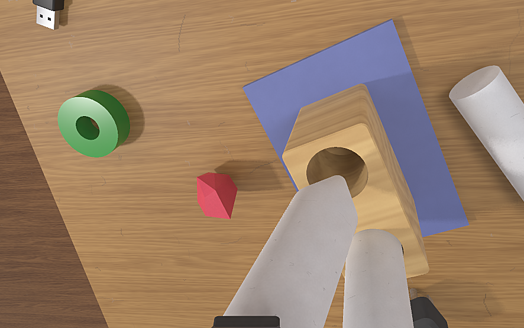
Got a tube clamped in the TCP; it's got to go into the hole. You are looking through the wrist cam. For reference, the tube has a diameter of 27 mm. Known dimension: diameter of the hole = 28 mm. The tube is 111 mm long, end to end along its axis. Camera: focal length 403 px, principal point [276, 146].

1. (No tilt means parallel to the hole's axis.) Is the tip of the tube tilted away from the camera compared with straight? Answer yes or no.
no

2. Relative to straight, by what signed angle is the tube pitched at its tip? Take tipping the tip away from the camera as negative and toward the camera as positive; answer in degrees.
+4°

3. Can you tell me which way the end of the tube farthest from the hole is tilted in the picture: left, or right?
Left

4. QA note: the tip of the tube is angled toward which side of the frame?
Right

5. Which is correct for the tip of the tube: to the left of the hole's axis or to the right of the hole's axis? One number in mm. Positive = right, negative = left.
1.0

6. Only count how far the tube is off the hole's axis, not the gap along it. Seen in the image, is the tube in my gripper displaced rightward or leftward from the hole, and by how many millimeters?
Rightward, 1.0 mm
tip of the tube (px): [338, 181]
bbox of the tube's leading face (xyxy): [331, 175, 345, 188]
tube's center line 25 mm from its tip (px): [323, 215]
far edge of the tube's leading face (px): [337, 187]
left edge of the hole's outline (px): [306, 171]
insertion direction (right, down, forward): [0.18, -0.41, 0.89]
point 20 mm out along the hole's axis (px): [334, 197]
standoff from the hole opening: 6.3 mm
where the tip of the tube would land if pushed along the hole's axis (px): [339, 174]
